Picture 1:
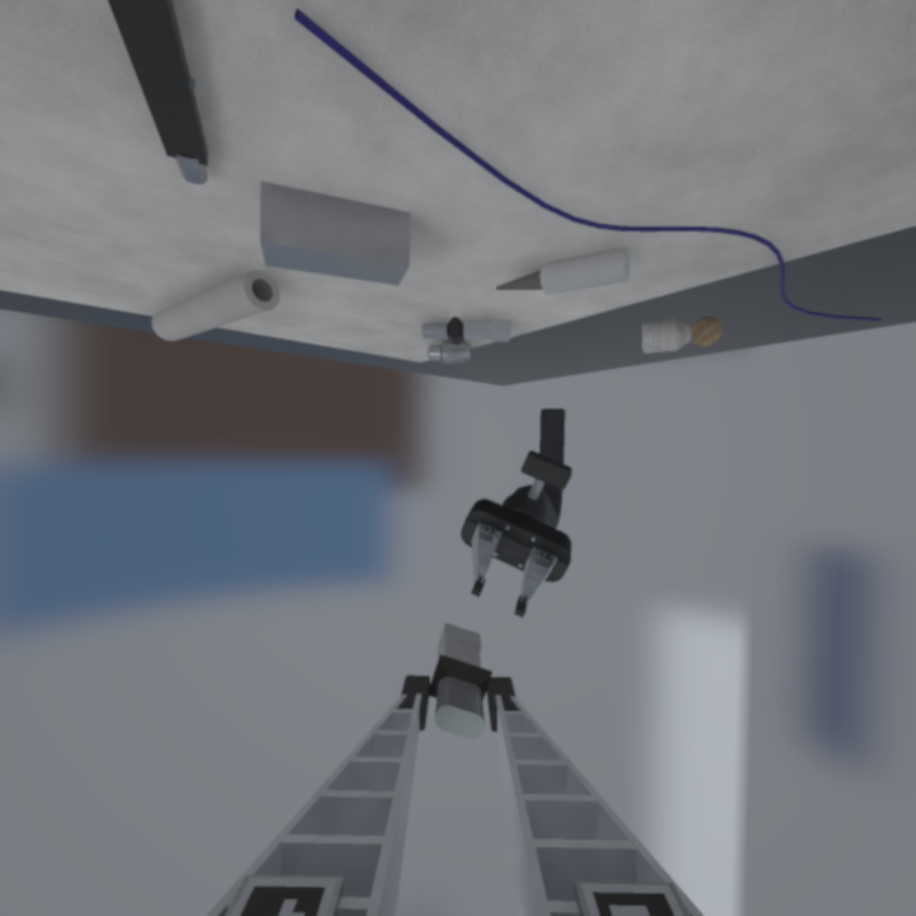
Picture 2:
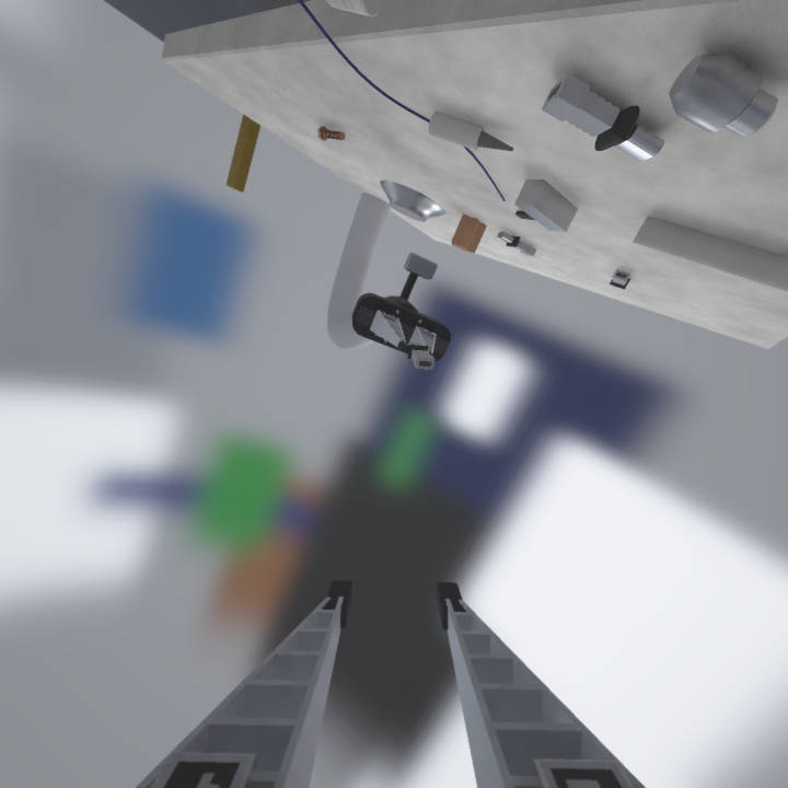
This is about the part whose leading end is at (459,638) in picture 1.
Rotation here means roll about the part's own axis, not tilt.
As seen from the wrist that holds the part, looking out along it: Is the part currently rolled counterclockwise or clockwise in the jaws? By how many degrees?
17° clockwise
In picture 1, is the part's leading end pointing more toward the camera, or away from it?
Away
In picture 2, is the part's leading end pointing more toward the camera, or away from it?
Toward
